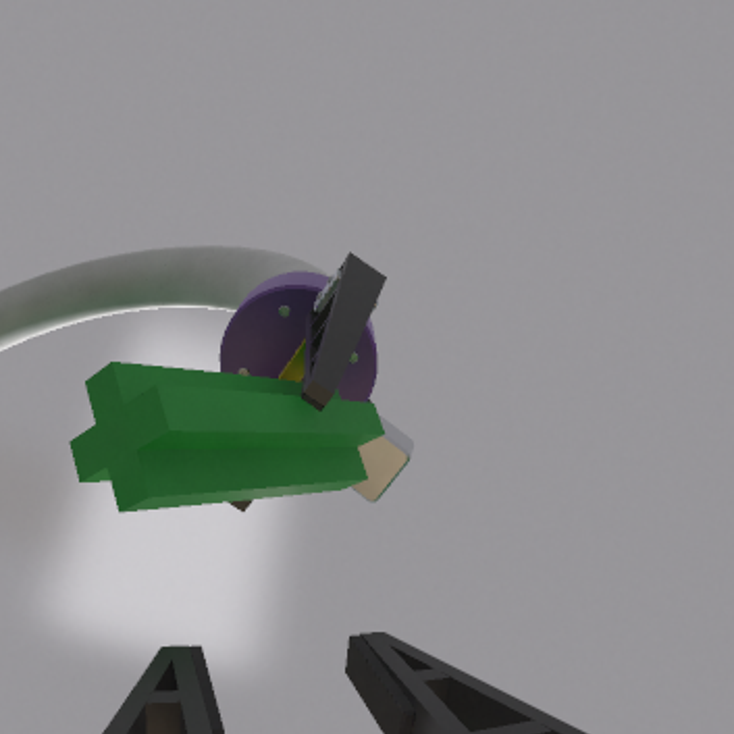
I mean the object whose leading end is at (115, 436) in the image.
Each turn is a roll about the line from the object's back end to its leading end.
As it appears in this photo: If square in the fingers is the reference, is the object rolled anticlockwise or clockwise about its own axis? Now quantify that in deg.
26° clockwise

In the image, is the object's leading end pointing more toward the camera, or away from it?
toward
